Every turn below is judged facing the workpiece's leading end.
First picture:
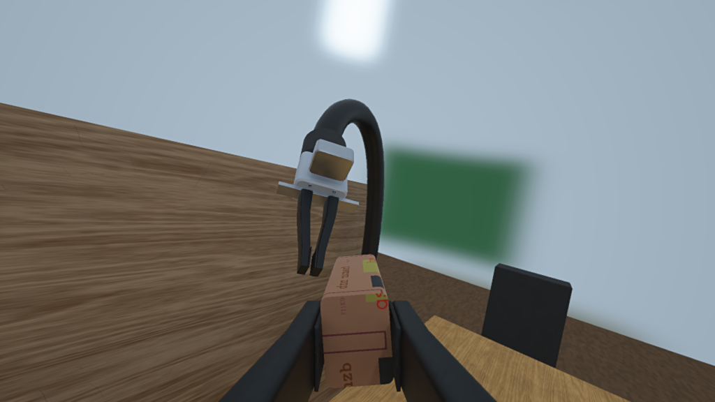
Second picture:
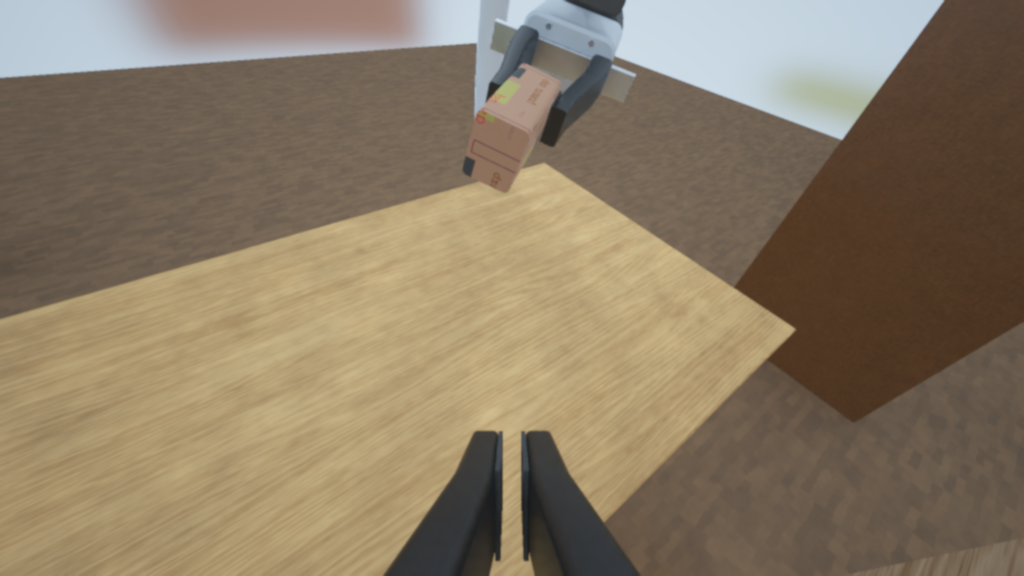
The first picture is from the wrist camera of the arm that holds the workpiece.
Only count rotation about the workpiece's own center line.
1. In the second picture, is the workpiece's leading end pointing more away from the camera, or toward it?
Toward
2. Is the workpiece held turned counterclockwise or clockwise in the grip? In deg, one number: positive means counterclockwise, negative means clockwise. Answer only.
-4.1
